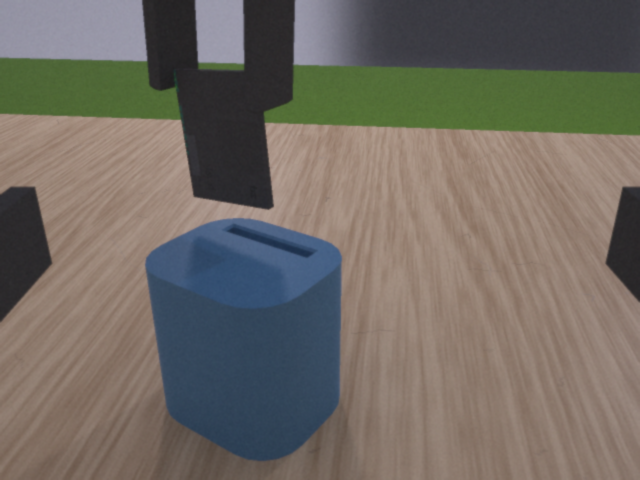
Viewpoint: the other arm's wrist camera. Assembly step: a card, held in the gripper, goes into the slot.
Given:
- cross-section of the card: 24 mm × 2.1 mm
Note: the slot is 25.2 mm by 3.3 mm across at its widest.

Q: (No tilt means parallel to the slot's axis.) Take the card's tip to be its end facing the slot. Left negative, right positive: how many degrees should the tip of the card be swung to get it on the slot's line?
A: -3°

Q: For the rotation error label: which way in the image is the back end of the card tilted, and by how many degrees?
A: Left, 3°

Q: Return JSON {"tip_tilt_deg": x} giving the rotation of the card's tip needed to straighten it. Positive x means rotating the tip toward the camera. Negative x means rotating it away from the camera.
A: {"tip_tilt_deg": -3}

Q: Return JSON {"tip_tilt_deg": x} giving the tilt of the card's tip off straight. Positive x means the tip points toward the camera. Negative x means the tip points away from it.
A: {"tip_tilt_deg": 3}

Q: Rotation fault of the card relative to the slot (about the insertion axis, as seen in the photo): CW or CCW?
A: CCW

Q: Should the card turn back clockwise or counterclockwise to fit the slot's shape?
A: clockwise

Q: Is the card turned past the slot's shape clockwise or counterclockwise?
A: counterclockwise

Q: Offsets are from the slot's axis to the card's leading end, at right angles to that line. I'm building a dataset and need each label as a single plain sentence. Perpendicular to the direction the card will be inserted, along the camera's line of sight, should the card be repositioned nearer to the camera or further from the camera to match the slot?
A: It should be repositioned nearer to the camera.

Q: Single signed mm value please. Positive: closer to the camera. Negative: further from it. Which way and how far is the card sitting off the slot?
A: -8.6

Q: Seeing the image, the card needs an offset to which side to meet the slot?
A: The right
